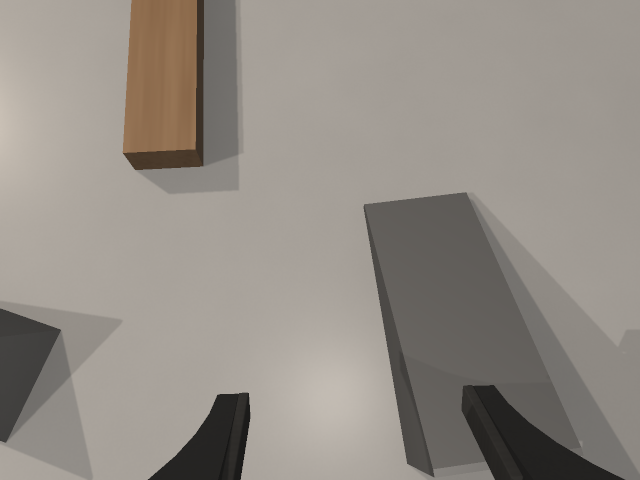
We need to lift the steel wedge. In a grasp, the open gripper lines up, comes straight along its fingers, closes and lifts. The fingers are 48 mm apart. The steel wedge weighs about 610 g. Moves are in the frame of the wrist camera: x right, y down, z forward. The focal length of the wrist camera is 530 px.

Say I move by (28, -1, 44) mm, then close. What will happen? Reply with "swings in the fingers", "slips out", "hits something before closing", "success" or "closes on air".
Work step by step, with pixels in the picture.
Open fingertips: (360, 355) and (514, 351)
Their height above the table: 19 mm
Way in: a finger hits the steel wedge at (560, 402).
Answer: hits something before closing
